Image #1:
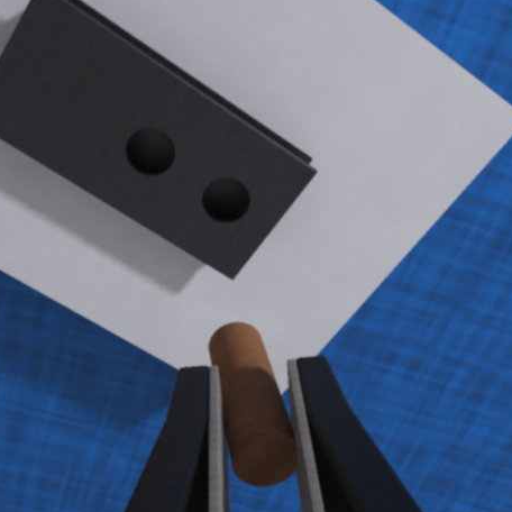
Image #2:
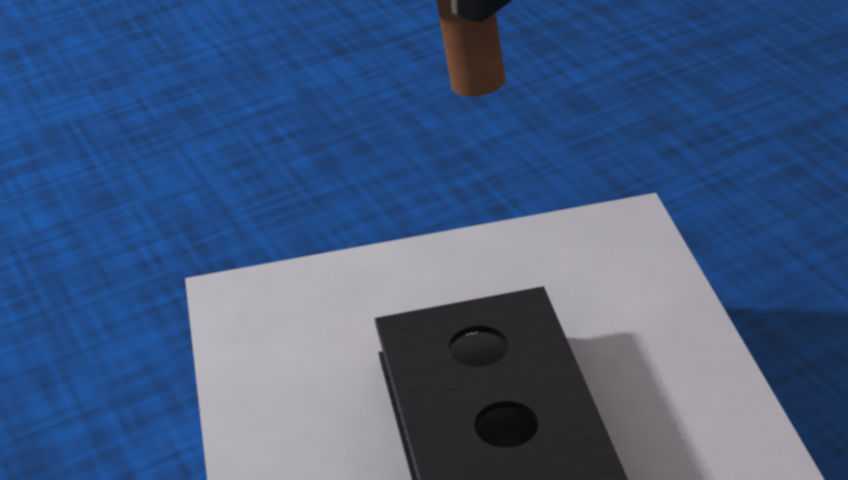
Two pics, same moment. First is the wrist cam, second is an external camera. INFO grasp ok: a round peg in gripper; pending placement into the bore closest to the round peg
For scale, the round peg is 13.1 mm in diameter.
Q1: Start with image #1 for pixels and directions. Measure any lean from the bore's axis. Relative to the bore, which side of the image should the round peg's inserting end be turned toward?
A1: Right
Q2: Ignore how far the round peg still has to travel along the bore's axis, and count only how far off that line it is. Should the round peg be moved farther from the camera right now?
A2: No
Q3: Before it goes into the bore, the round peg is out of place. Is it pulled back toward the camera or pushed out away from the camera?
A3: Pushed out
